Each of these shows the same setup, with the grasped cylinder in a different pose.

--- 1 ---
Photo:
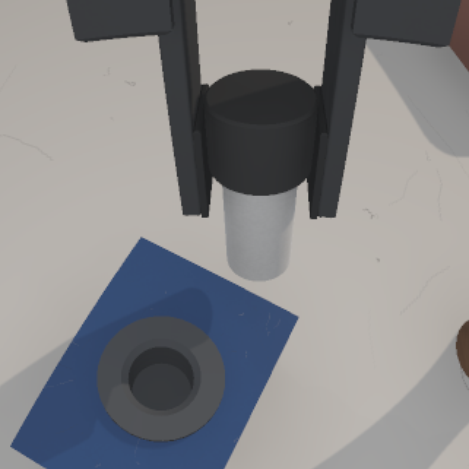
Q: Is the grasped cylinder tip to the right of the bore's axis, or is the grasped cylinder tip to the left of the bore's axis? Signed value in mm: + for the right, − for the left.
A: +16
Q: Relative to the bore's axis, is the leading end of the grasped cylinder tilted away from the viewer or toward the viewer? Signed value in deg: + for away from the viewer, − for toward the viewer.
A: -9
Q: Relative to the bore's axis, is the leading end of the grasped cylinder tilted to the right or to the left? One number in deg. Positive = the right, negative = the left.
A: +11
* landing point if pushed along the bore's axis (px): [251, 276]
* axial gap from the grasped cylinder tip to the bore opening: 10 mm

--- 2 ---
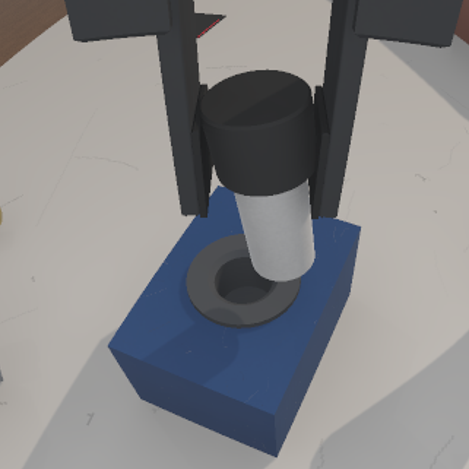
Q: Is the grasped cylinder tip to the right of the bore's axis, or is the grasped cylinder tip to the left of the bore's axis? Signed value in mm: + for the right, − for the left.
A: +10
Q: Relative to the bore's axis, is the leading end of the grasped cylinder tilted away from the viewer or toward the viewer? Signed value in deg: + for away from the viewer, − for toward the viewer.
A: 0
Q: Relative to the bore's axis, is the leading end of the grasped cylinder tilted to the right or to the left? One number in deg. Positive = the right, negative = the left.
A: +6
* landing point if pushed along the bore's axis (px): [283, 287]
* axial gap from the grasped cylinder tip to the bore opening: 12 mm

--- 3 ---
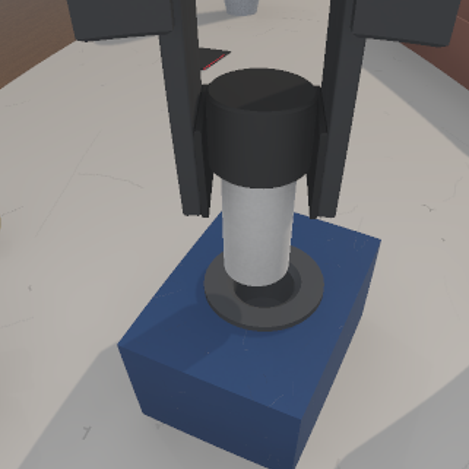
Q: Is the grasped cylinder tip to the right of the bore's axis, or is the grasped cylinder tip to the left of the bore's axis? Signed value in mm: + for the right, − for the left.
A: -2
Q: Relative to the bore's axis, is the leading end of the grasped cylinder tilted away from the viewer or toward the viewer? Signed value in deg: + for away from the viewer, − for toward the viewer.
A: +1
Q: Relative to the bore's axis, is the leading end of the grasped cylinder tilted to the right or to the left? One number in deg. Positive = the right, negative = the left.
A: -1
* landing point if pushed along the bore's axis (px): [256, 287]
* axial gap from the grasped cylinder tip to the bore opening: 8 mm
